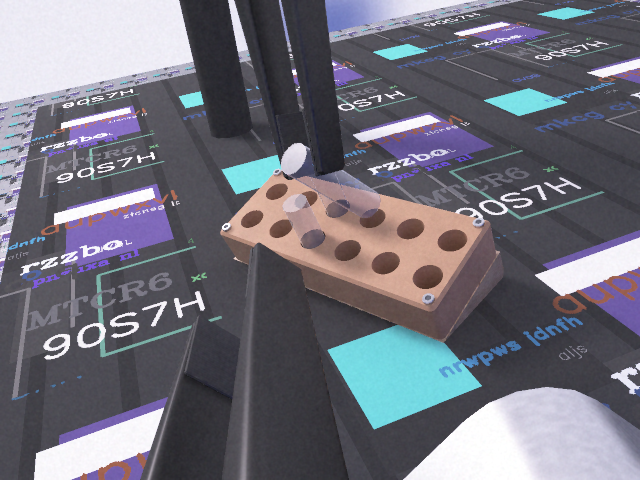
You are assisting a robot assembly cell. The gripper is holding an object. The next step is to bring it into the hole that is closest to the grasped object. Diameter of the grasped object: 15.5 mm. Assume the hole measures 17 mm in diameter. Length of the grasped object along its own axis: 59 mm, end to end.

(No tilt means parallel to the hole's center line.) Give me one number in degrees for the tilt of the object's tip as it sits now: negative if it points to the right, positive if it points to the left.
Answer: -24°
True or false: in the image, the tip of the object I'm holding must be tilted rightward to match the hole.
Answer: False
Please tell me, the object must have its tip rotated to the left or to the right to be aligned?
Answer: To the left.
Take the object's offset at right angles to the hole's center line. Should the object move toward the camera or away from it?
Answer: away
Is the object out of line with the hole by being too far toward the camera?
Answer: Yes
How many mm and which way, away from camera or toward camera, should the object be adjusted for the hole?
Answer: 2.2 mm away from the camera.
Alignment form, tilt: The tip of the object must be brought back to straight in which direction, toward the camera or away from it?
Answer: The tip must be brought back 12° toward the camera.
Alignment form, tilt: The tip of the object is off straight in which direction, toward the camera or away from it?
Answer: The tip is off straight by 12° away from the camera.
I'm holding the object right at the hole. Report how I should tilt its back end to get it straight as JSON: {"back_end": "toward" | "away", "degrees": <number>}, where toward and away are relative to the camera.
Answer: {"back_end": "away", "degrees": 12}
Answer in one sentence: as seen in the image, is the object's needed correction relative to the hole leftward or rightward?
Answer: Its needed correction is leftward.
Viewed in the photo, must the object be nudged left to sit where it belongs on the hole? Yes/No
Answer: Yes
